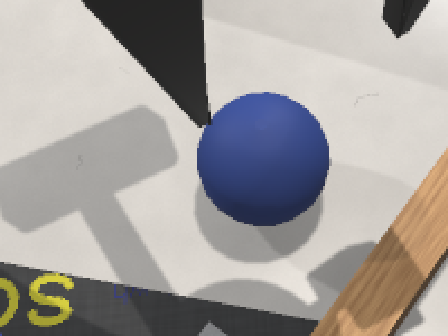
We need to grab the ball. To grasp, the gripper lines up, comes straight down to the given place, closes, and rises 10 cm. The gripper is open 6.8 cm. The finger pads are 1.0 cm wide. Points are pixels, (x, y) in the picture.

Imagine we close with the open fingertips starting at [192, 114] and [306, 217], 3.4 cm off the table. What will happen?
It's held firmly, and lifts cleanly.
